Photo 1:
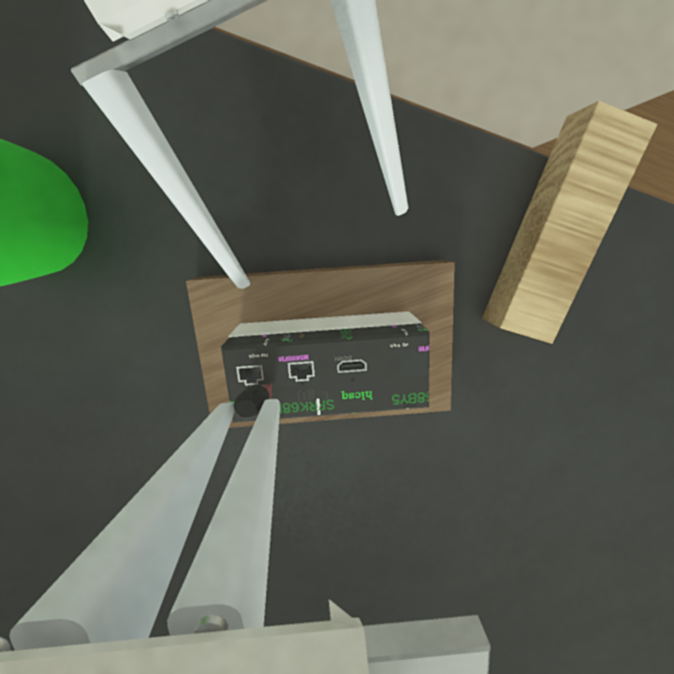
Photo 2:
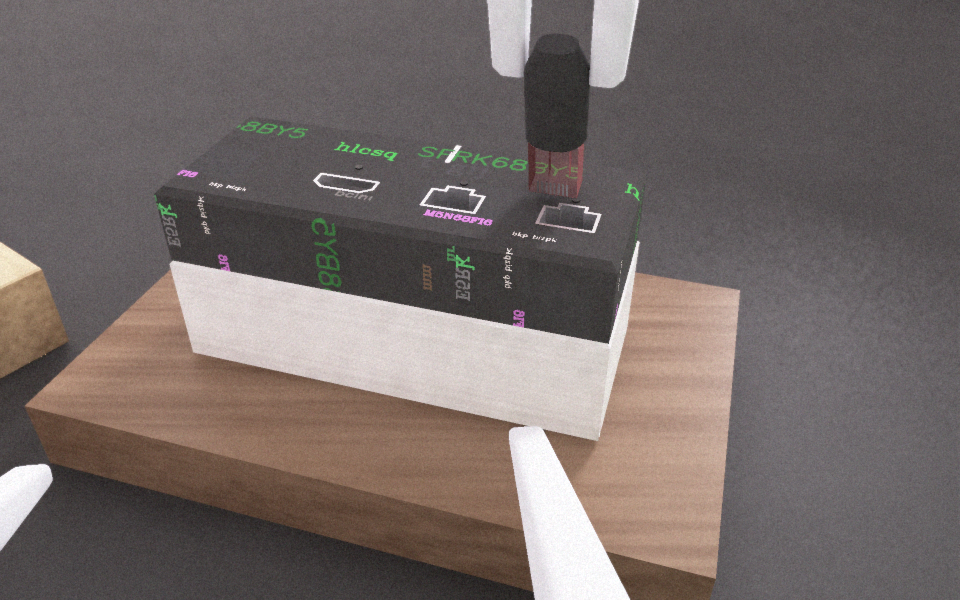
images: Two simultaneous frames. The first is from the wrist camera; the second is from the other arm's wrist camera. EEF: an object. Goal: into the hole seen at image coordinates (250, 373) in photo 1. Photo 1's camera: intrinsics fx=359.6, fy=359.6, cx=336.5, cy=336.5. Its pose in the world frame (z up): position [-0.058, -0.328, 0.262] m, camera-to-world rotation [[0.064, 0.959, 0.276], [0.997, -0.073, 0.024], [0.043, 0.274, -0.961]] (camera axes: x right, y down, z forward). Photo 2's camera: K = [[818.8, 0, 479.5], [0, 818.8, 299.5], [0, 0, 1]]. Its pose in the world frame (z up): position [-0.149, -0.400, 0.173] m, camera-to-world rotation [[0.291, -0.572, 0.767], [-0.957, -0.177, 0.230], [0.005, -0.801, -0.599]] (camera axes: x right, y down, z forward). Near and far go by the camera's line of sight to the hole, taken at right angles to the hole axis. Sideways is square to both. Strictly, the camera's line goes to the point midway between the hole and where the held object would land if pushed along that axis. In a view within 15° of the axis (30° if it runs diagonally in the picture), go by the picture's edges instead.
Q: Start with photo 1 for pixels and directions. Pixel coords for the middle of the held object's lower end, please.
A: (261, 390)
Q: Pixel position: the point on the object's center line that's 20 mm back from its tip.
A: (254, 399)
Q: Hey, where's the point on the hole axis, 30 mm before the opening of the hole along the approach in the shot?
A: (238, 397)
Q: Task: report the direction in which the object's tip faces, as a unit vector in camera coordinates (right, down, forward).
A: [-0.03, -0.07, 1.00]
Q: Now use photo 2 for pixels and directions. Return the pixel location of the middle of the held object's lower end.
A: (555, 186)
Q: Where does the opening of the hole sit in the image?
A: (568, 218)
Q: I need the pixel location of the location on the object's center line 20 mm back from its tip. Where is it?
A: (556, 117)
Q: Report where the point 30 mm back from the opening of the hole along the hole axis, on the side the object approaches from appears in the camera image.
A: (578, 95)
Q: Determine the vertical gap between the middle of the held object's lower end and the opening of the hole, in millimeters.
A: 2.5 mm
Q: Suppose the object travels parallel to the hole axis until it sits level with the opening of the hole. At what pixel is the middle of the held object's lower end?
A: (555, 195)
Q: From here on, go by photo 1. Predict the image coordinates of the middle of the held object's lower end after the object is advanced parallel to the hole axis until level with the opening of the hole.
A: (262, 388)
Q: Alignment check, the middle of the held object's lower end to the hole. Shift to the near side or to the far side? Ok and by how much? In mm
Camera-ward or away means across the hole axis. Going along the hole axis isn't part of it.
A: near side, 5.8 mm
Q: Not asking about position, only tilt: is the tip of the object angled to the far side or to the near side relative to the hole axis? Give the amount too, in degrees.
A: far side, 11°
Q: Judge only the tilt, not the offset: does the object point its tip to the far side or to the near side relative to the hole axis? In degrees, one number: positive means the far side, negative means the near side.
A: 11
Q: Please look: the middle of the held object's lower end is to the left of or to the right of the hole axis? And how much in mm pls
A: right, 9.3 mm
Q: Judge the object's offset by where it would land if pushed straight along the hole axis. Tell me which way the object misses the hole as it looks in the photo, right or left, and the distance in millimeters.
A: Right, 9.3 millimeters
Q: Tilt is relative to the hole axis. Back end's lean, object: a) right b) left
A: b
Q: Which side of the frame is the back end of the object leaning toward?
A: Left
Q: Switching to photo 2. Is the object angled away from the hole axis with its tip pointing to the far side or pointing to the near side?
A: far side
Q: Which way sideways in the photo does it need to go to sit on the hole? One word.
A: right
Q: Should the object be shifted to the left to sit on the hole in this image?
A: No
